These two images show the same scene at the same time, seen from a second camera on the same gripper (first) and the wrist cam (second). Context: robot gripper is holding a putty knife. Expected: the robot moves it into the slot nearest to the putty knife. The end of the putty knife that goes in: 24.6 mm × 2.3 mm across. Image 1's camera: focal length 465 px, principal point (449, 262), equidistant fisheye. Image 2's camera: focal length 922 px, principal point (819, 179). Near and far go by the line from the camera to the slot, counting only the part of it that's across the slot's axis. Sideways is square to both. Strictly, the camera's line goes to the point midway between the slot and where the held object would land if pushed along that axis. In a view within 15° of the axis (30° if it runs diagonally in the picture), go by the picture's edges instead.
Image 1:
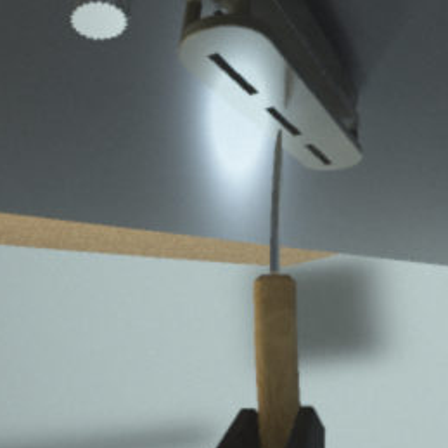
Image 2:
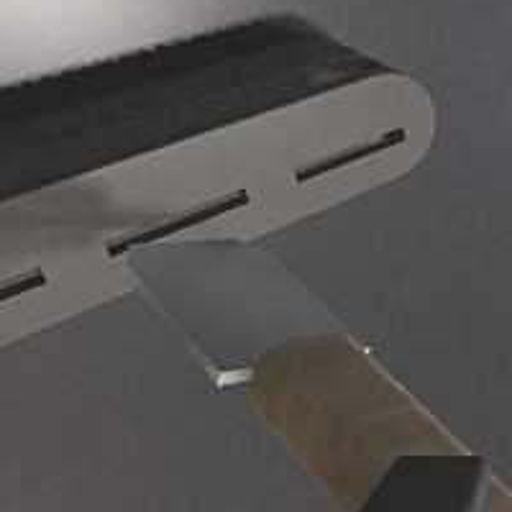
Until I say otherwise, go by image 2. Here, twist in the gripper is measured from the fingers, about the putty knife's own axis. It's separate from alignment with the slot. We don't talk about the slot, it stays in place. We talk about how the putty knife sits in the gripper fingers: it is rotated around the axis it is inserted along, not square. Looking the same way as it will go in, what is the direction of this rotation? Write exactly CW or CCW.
CW
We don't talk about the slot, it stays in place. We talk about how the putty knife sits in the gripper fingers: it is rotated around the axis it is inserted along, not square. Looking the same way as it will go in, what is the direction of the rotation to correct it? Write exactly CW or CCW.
CCW
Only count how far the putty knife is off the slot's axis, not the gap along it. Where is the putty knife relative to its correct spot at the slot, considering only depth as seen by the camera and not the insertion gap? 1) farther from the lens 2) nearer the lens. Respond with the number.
2
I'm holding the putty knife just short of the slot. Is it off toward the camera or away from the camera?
It's off toward the camera.
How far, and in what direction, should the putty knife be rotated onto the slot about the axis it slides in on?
24 degrees counterclockwise
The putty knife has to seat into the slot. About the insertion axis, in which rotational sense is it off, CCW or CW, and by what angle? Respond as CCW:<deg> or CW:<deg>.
CW:24
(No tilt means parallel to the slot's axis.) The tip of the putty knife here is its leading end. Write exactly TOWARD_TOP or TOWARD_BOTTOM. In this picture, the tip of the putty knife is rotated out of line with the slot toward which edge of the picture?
TOWARD_TOP
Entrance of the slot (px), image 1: (284, 122)
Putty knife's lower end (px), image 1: (280, 140)
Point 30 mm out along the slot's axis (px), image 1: (287, 203)
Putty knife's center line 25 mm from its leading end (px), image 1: (276, 210)
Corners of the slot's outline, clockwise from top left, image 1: (263, 108), (273, 106), (302, 134), (293, 136)
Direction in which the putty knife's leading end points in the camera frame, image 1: [-0.06, -0.98, 0.16]
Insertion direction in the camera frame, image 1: [-0.13, -0.98, 0.12]
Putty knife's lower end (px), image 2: (183, 243)
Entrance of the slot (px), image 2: (180, 221)
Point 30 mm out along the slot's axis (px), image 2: (253, 278)
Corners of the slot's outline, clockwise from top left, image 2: (103, 242), (244, 187), (250, 202), (110, 257)
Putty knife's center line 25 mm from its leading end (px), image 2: (241, 304)
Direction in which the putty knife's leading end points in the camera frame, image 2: [-0.76, -0.41, 0.50]
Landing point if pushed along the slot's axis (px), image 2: (164, 228)
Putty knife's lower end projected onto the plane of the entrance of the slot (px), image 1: (280, 119)
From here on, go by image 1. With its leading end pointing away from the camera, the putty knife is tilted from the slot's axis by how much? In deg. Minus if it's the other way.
+1
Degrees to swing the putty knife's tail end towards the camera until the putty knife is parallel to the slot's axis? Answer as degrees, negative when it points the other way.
-1
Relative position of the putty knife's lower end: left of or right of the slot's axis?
Left
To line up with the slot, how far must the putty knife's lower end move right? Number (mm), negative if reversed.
+1.5
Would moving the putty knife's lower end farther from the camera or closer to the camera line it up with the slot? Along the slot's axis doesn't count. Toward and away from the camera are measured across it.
Farther
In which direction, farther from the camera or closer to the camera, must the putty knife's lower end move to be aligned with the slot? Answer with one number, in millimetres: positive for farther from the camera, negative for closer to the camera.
+2.7
